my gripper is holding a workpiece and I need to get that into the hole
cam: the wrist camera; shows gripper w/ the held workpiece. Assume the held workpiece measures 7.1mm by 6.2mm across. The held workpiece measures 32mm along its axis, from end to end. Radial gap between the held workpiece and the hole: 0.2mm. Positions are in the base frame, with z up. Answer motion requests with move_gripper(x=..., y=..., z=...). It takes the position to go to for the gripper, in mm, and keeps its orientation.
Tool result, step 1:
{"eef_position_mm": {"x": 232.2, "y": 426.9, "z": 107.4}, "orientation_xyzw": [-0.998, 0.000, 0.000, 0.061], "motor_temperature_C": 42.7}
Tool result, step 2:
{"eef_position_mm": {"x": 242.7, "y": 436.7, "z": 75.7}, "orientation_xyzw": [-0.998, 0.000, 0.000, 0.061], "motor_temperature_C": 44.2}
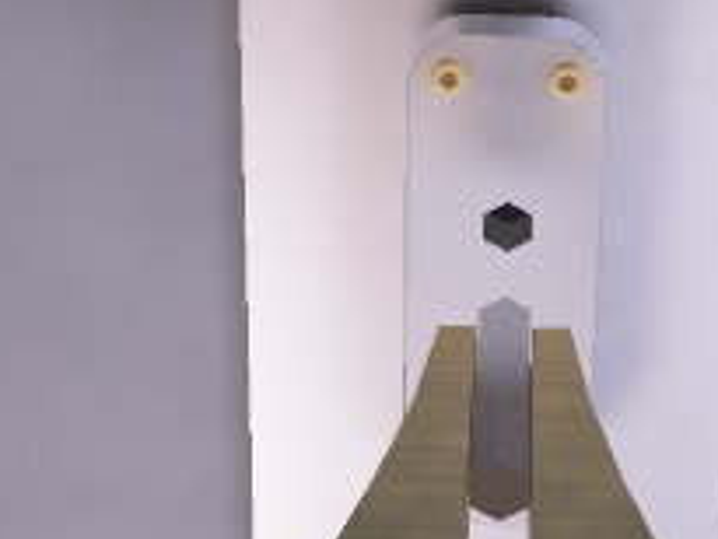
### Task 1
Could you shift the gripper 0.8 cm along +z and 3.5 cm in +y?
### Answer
move_gripper(x=242.7, y=471.7, z=83.7)

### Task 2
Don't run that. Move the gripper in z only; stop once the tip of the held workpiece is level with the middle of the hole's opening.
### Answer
move_gripper(x=242.7, y=436.7, z=51.8)

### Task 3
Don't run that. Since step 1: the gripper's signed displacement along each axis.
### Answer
{"x": 10.5, "y": 9.8, "z": -31.7}
